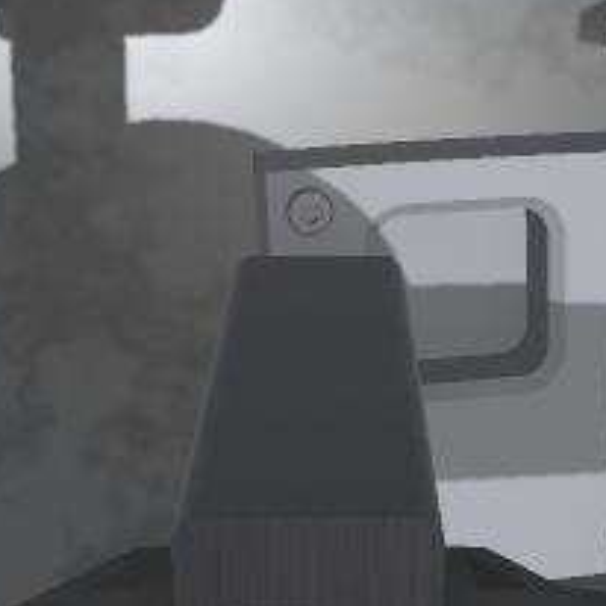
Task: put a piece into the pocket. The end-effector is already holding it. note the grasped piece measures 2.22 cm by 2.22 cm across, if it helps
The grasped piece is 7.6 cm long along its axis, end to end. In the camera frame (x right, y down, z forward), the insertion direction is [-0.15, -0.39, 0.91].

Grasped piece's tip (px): (318, 335)
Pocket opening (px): (467, 301)
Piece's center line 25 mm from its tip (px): (316, 405)
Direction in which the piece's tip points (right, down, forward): [0.00, -0.44, 0.90]
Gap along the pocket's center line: 5.8 mm
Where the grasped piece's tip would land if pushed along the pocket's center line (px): (312, 323)
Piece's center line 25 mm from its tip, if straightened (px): (348, 395)

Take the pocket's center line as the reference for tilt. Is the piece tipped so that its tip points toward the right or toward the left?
Its tip points toward the right.

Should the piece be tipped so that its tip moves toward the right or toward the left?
Its tip should move toward the left.

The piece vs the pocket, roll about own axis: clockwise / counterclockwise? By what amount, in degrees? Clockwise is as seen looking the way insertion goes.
Clockwise, 3°

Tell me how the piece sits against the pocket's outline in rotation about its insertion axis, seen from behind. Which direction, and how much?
Clockwise, 3 degrees

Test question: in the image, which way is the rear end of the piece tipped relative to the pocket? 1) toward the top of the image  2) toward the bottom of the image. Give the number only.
2

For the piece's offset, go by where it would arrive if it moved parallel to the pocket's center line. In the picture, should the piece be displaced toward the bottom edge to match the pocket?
No

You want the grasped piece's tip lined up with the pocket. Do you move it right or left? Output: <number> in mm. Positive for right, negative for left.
21.7

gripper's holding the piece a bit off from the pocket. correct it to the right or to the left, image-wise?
to the right
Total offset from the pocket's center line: 21.9 mm
